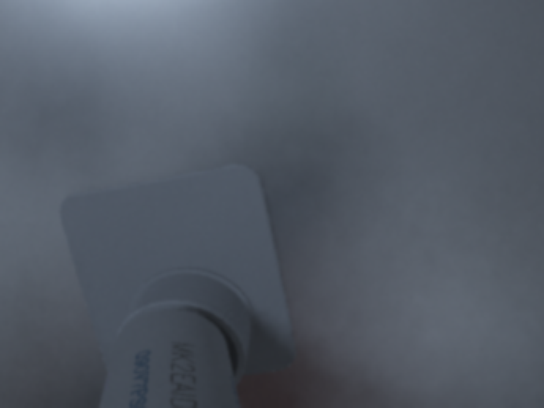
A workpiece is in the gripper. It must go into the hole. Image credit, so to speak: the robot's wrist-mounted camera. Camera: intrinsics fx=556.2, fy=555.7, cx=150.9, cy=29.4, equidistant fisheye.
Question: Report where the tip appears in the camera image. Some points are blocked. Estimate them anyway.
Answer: (170, 356)

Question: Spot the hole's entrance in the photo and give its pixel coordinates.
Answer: (179, 358)

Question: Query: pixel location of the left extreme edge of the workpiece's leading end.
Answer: (114, 342)

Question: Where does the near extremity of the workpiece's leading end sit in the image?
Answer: (186, 310)

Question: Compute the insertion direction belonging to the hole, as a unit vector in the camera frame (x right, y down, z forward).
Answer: [0.23, 0.00, 0.97]

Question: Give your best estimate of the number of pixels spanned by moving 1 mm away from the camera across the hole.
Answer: 2.1

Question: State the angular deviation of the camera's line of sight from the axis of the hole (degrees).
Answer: 35 degrees

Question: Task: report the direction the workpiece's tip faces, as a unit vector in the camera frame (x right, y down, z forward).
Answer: [0.03, -0.01, 1.00]

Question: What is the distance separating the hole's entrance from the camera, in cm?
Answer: 22.1 cm

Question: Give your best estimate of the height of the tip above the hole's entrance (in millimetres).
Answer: 12.5 mm

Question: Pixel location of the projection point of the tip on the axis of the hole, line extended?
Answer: (172, 376)

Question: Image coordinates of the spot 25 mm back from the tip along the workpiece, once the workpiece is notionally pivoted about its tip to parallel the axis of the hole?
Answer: (153, 396)

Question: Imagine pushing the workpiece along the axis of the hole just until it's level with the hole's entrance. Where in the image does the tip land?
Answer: (177, 338)

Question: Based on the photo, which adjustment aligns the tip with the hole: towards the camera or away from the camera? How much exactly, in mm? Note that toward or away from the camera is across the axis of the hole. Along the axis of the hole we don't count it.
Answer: Away, 8.4 mm

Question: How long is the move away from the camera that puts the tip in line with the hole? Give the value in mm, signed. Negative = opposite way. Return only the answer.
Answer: +8.4

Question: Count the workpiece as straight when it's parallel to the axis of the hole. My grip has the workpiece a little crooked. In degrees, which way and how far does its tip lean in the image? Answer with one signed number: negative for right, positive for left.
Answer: 11°

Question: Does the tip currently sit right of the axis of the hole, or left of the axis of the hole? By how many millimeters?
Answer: Left, 3.2 mm

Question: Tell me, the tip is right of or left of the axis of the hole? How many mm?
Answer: Left, 3.2 mm
